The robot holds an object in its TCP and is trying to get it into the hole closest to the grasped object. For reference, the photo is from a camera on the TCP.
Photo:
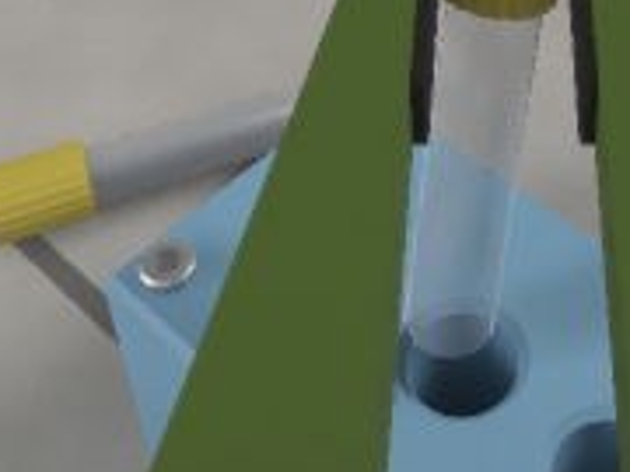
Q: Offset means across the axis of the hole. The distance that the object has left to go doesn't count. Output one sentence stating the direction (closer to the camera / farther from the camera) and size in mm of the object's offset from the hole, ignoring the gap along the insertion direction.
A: The object is 1 mm farther from the camera.

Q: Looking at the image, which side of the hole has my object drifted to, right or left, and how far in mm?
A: Left, 1 mm

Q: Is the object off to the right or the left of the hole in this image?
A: The left

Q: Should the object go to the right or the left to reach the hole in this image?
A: The right

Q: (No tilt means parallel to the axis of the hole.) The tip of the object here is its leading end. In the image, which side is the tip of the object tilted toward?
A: Left

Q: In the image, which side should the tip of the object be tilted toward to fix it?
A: Right

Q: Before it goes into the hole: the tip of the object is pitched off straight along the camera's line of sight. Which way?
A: Toward the lens

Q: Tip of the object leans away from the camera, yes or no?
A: No
